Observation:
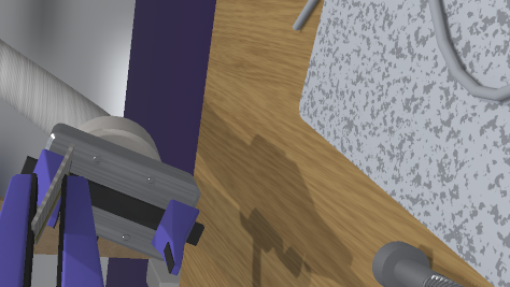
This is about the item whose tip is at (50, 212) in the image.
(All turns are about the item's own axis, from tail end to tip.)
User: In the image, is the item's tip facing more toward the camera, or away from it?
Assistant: away
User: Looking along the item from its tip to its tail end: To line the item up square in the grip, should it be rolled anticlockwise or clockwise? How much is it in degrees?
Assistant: clockwise, 23.5°
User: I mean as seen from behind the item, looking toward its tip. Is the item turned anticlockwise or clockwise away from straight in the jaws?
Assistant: clockwise
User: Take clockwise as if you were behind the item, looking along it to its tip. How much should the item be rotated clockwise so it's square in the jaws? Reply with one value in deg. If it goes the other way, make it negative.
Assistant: -23.5
